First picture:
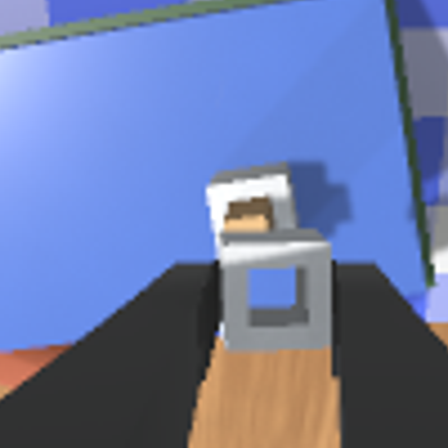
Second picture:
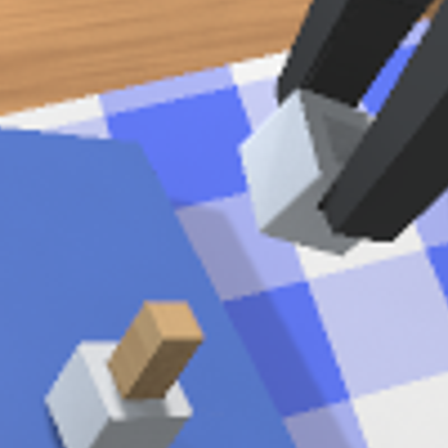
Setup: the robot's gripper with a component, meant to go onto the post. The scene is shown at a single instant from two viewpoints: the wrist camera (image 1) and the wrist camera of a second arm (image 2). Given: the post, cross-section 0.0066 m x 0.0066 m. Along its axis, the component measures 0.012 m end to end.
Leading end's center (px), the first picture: (267, 279)
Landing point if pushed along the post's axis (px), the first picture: (276, 230)
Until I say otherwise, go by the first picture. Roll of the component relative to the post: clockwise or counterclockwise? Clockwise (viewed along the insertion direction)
Clockwise
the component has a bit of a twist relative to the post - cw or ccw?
cw
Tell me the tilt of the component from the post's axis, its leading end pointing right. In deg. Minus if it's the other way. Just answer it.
-9.1
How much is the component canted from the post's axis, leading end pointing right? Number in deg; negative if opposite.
-9.1
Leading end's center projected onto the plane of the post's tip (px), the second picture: (192, 346)
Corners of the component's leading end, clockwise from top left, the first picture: (215, 231), (316, 227), (318, 326), (218, 331)
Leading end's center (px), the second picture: (290, 203)
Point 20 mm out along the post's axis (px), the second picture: (242, 218)
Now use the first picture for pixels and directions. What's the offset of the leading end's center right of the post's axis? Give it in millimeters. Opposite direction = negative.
4.6
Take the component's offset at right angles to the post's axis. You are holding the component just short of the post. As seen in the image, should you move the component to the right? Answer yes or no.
No
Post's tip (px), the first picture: (247, 238)
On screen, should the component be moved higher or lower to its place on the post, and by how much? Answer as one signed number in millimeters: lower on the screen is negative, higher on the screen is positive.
-1.4 mm
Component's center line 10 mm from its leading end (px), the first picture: (276, 293)
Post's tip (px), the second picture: (175, 319)
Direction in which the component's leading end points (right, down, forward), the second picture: [-0.66, 0.50, 0.56]
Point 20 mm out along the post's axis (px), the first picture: (237, 273)
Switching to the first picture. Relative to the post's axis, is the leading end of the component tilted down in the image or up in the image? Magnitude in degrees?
Down, 5.7 deg
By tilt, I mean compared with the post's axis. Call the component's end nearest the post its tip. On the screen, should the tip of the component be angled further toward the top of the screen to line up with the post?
Yes
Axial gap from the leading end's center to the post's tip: 27.8 mm
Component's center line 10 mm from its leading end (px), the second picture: (340, 157)
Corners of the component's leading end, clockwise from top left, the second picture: (237, 146), (320, 174), (343, 258), (257, 235)
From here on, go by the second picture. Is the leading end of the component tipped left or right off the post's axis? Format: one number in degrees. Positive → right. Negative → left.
-10.1
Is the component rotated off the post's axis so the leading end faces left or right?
Left
